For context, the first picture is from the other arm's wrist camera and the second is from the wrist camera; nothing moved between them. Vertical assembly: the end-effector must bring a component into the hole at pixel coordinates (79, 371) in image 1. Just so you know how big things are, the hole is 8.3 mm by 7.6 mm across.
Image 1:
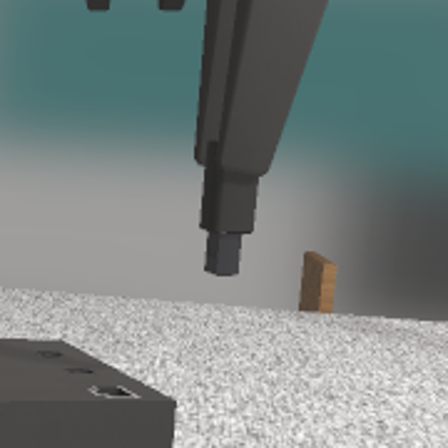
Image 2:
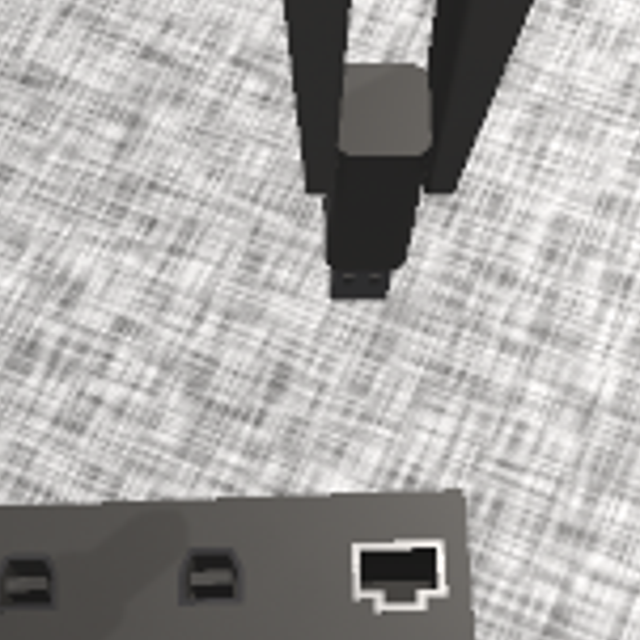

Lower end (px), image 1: [221, 273]
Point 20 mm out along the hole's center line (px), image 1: [84, 304]
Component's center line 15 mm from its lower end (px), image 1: [227, 220]
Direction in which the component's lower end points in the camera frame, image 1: [-0.06, 0.97, 0.22]
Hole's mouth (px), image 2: [211, 576]
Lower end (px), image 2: [357, 279]
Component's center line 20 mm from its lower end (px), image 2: [370, 194]
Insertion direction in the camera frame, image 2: [0.06, 0.32, 0.94]
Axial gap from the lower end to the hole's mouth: 33 mm
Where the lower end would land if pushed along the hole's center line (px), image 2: [353, 390]
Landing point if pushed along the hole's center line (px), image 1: [211, 387]
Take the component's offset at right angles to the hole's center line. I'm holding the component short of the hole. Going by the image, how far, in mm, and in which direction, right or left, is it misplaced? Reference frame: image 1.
39 mm, right
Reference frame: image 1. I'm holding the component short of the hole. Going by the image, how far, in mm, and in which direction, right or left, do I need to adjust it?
39 mm, left
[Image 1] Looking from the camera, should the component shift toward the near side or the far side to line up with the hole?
Far side
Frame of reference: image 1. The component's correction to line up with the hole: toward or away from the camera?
Away
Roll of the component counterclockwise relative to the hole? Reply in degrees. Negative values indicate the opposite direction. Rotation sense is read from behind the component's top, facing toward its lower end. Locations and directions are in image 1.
-0.9
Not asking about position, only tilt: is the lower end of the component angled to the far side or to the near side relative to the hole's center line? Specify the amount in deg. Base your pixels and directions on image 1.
3.5 degrees to the far side
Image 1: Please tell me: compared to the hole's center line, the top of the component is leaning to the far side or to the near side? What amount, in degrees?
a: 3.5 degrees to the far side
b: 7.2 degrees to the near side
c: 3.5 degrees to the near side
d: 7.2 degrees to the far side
c
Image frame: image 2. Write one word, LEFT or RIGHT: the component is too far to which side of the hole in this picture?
RIGHT
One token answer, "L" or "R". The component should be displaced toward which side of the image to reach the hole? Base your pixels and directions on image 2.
L
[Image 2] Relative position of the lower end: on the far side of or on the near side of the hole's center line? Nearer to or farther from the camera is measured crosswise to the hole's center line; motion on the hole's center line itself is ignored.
Far side
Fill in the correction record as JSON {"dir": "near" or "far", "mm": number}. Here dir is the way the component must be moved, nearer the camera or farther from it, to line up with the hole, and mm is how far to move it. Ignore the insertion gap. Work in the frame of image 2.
{"dir": "near", "mm": 31}
